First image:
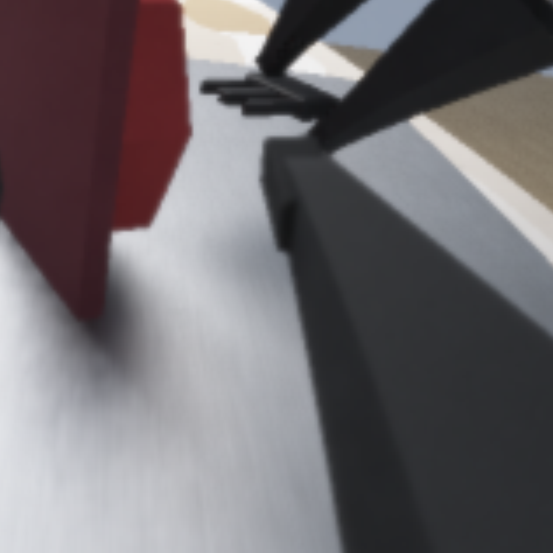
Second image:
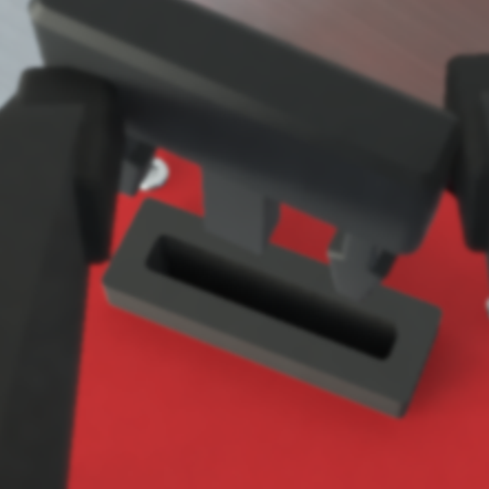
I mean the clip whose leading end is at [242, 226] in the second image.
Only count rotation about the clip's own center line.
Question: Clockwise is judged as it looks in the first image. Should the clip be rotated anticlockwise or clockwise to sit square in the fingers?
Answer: Clockwise

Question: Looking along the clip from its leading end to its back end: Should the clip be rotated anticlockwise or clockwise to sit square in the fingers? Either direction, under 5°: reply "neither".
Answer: Clockwise

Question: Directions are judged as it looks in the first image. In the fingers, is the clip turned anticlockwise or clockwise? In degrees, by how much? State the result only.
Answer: Anticlockwise, 27°

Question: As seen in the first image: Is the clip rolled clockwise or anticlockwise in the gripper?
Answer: Anticlockwise
